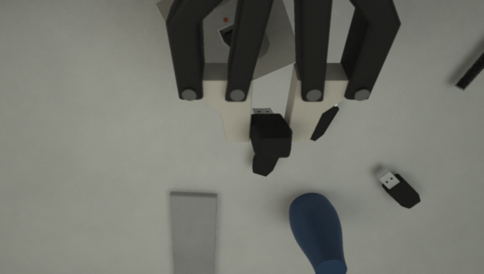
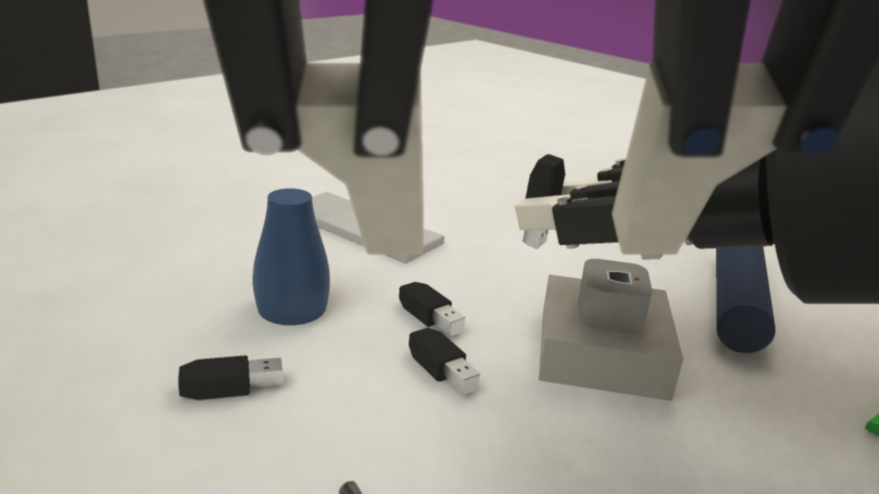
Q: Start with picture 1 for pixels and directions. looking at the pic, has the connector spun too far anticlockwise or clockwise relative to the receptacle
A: clockwise
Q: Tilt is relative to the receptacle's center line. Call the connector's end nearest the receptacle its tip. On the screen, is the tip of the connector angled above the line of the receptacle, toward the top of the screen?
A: No
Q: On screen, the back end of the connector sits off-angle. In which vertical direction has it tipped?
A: Up
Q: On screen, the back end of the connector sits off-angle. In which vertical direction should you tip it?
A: Down
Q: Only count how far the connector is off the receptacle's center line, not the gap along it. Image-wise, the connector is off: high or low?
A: Low
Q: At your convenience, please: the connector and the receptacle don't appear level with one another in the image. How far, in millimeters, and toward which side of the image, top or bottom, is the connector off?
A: Toward the bottom, 32.5 mm
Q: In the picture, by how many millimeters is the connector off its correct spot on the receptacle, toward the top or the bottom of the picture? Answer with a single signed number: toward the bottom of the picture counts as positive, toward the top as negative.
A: +32.5 mm
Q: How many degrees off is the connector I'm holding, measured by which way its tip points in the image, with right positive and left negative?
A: -3.1°
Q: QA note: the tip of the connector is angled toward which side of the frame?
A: Left
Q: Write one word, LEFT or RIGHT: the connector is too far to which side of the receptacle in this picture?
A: RIGHT
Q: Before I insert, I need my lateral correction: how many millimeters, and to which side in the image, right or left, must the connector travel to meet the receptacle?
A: 12.5 mm, left
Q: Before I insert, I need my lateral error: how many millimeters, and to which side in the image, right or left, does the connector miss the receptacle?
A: 12.5 mm, right
